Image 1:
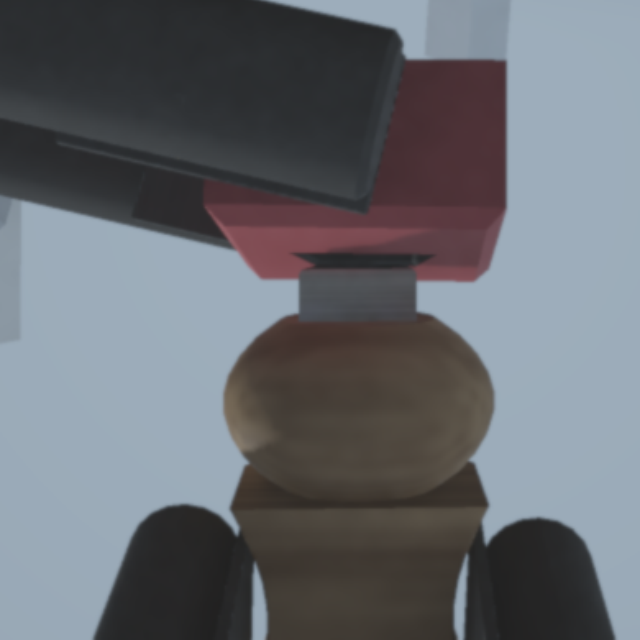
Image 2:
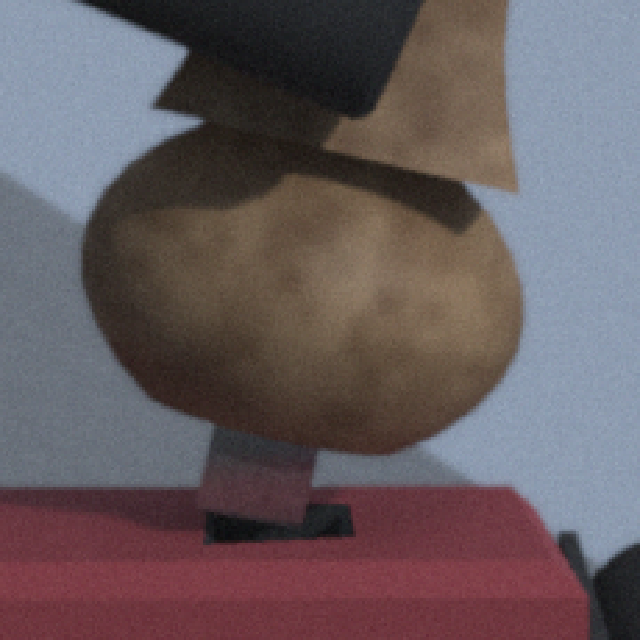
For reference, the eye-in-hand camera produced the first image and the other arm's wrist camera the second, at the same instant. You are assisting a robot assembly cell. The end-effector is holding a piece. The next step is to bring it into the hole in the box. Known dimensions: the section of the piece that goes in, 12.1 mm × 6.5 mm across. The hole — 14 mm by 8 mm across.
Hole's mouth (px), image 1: (364, 260)
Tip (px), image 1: (357, 266)
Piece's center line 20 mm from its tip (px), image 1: (359, 457)
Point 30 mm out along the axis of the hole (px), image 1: (358, 551)
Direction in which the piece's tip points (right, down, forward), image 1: [-0.01, -1.00, -0.02]
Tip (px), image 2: (250, 506)
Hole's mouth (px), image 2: (278, 520)
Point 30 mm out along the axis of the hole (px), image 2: (278, 37)
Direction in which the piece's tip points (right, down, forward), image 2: [-0.23, 0.97, -0.03]
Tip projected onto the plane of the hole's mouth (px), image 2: (250, 522)
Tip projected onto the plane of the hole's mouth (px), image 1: (357, 257)

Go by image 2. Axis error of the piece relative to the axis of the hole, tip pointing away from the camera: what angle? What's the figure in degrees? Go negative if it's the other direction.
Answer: -1

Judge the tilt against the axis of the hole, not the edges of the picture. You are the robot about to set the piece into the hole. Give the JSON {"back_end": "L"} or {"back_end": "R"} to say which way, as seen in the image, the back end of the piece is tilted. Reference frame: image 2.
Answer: {"back_end": "R"}

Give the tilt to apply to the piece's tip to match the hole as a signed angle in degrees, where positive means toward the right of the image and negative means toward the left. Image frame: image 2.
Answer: +13°

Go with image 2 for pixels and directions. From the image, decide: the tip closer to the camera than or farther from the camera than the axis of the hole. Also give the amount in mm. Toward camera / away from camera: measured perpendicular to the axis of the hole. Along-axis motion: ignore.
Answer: 0.6 mm closer

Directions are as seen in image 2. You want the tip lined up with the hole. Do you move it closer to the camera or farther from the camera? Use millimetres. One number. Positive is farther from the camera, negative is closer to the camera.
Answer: 0.6

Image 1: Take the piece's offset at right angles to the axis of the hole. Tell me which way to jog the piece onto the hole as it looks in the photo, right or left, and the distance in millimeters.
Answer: Right, 0.7 millimeters

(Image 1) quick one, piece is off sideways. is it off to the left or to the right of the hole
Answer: to the left
